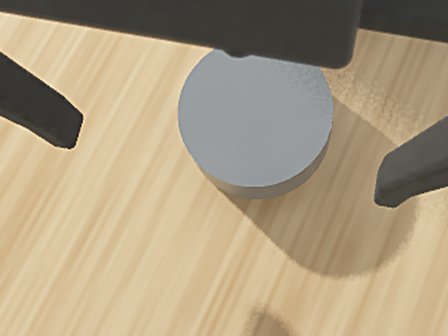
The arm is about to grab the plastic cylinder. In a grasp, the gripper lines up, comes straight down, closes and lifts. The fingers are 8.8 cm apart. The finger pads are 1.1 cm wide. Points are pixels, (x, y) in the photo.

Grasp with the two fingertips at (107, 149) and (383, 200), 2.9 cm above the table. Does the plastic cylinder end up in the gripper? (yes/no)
no
